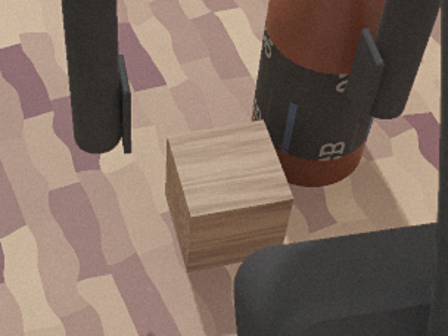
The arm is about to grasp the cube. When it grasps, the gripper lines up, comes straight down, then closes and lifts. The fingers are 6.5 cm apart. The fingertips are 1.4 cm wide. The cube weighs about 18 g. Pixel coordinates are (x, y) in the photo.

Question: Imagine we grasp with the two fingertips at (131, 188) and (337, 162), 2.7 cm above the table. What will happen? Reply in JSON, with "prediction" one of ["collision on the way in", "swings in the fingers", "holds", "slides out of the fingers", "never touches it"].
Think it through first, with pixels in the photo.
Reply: Way in: clear.
The fingers overlap it by 0.5 cm from their tips.
Width at the pads: 3.1 cm
Once gripped, the pads press on it head-on.
Weight: about 18 g
Center of mass: (225, 196), 0.0 cm horizontally from the middle of where it's gripped
The pads can hold that.
Answer: {"prediction": "holds"}
